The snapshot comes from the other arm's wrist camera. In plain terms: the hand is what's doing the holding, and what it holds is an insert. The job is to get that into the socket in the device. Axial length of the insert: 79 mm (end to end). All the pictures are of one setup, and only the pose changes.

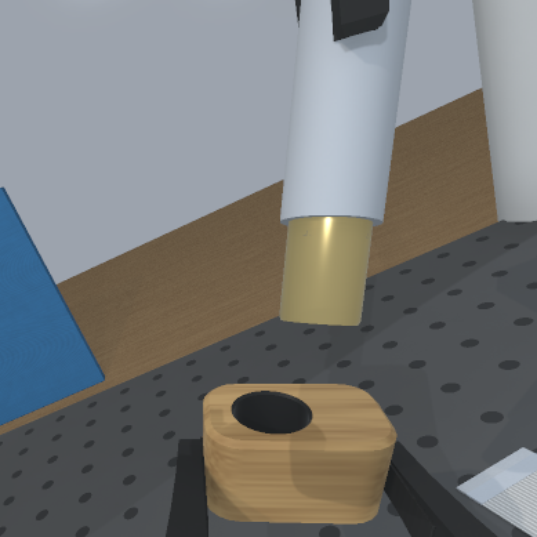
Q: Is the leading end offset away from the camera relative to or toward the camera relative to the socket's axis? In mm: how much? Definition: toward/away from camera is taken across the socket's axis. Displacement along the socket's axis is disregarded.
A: away, 3.0 mm

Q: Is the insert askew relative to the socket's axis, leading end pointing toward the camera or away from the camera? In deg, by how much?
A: toward, 20°
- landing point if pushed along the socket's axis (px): (306, 408)
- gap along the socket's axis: 22.1 mm

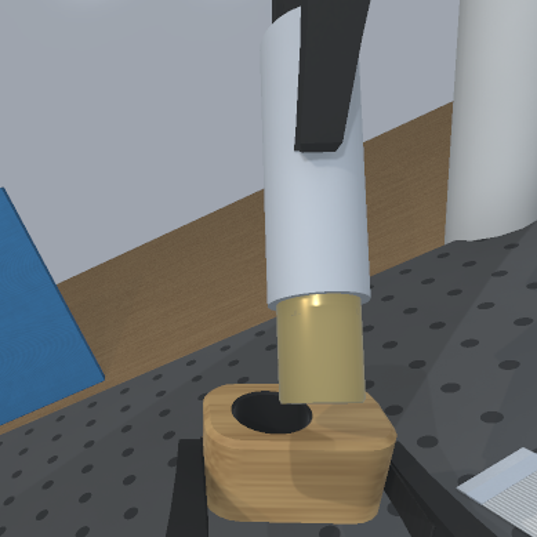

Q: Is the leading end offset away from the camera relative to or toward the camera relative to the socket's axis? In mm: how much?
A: toward, 9.9 mm

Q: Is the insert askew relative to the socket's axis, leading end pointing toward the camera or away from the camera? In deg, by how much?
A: toward, 32°
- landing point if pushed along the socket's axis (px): (315, 442)
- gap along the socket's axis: 9.8 mm

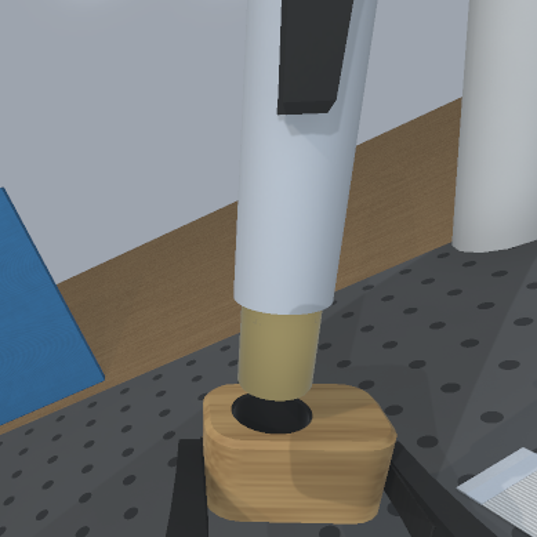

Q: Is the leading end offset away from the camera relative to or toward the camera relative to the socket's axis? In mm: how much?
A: away, 0.4 mm

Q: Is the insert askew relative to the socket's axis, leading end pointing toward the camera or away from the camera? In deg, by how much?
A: 0°
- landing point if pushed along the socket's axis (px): (271, 410)
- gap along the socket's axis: 7.5 mm

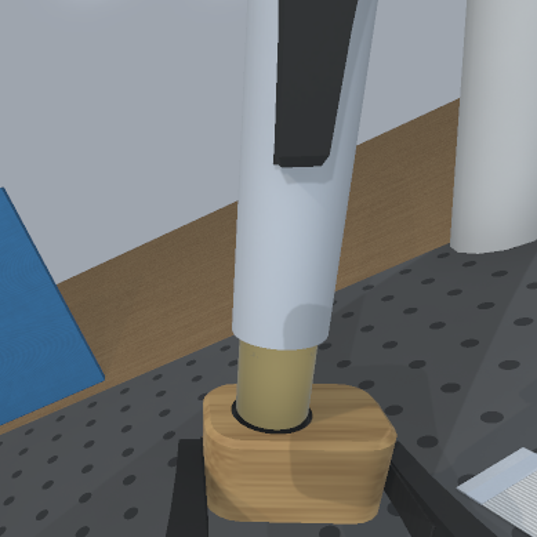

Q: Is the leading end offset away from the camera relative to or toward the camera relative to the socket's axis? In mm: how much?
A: 0.0 mm

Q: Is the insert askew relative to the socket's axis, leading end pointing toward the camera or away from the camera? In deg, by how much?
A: 0°
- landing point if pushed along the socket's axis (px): (271, 411)
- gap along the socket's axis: 0.1 mm

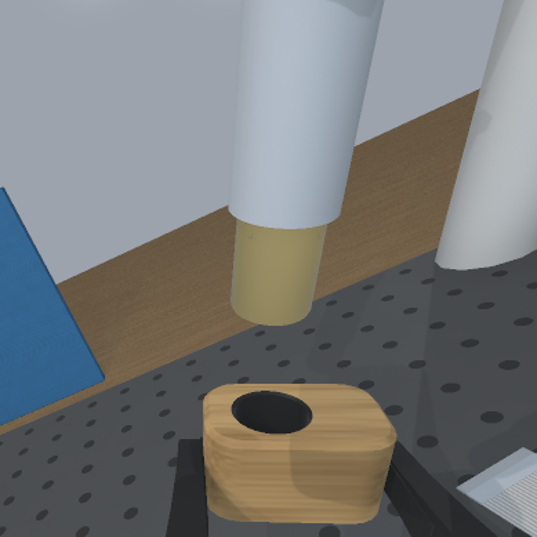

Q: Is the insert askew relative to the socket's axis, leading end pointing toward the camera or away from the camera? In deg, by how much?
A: away, 9°
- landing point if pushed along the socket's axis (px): (260, 410)
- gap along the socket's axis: 26.5 mm

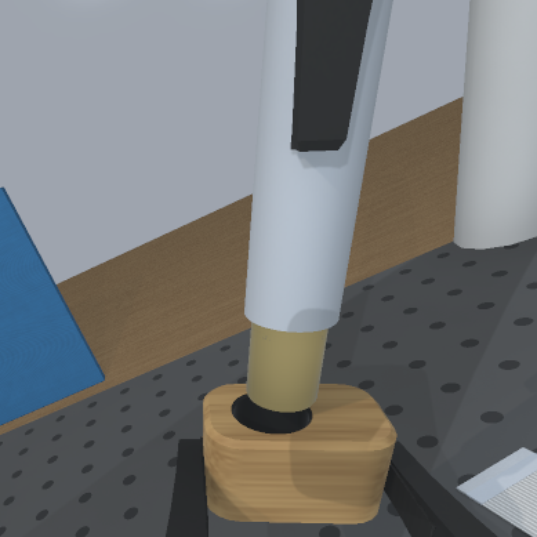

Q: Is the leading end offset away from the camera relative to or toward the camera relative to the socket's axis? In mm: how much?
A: away, 4.8 mm

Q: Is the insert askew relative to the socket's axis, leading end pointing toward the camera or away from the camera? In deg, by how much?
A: 0°
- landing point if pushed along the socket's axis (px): (280, 401)
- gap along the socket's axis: 2.0 mm

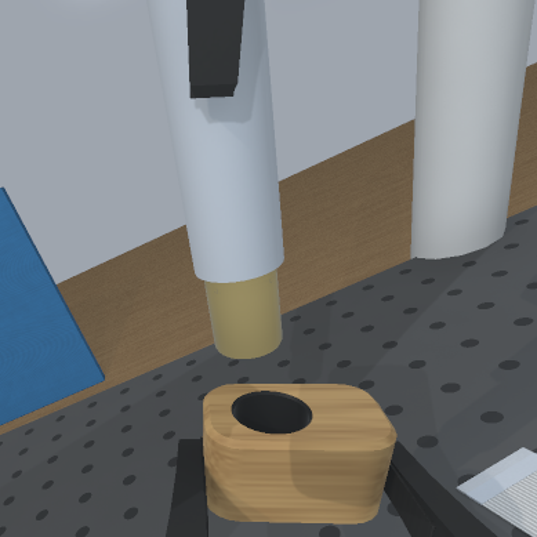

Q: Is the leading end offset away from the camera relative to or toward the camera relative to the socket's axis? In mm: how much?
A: away, 12.5 mm

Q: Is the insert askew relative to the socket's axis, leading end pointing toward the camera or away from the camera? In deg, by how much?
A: away, 6°
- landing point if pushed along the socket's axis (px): (245, 382)
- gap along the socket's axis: 11.7 mm
